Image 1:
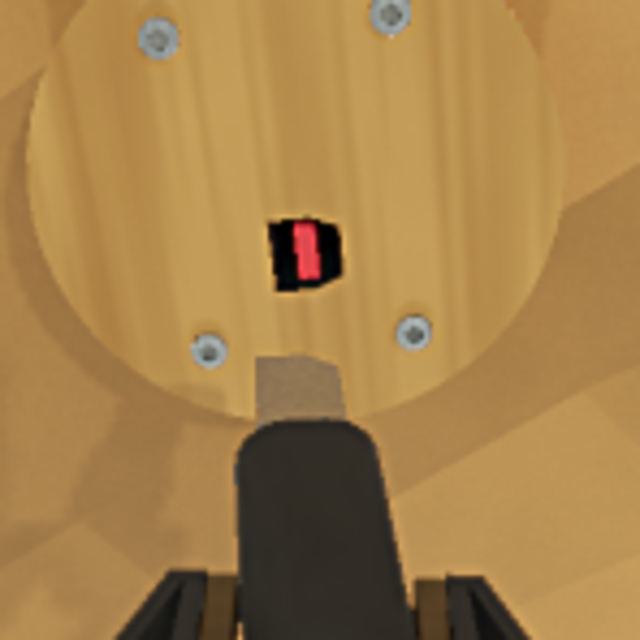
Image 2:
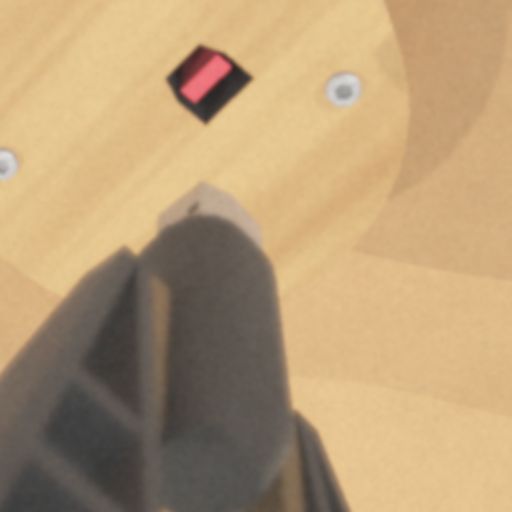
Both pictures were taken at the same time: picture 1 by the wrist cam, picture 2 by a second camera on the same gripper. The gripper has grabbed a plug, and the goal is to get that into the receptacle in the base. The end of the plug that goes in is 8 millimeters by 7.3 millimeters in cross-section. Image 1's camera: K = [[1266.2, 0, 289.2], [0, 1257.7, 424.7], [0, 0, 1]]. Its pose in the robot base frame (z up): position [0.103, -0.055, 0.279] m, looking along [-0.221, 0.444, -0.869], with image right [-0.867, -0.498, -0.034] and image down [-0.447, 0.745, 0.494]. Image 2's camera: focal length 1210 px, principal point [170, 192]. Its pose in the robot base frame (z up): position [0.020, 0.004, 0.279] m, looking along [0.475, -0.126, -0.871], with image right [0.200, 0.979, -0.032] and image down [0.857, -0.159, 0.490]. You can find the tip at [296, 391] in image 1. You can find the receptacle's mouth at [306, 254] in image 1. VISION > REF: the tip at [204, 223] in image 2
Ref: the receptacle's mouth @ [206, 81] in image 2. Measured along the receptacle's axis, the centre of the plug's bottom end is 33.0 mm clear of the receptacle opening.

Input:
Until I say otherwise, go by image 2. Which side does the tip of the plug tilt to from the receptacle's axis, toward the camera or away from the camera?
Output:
away
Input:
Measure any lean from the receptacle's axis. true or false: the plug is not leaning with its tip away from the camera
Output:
false
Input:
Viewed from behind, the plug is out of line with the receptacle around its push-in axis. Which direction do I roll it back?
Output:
Counterclockwise
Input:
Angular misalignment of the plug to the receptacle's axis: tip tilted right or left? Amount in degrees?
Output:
0°
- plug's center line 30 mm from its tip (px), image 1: [325, 623]
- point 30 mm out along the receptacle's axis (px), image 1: [299, 376]
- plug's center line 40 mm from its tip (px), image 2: [203, 463]
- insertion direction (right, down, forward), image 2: [0.03, -0.49, 0.87]
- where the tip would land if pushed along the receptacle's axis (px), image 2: [206, 82]
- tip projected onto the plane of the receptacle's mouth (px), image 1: [305, 254]
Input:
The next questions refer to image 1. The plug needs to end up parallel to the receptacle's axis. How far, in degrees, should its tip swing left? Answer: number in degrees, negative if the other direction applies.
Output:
-6
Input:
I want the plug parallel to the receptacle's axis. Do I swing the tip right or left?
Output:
right
